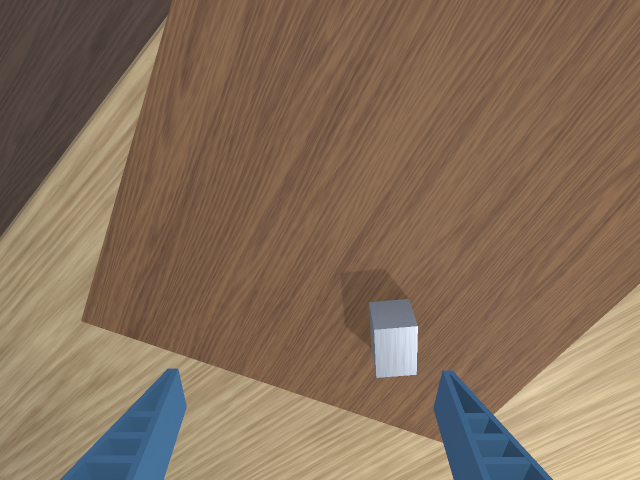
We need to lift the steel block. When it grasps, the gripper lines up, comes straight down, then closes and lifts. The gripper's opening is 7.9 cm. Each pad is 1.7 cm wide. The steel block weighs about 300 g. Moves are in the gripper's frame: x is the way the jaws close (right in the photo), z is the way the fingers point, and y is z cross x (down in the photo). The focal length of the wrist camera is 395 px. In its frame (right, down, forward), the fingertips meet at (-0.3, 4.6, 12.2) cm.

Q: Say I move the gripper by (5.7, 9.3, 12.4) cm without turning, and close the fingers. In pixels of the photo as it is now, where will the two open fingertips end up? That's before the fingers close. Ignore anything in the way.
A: (336, 333) and (448, 334)

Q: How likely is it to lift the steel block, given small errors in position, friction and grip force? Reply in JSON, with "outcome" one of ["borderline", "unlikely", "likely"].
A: {"outcome": "likely"}

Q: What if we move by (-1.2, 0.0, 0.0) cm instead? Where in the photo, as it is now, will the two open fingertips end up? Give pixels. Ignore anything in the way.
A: (143, 388) and (398, 389)

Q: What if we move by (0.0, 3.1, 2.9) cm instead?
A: (214, 381) and (406, 382)
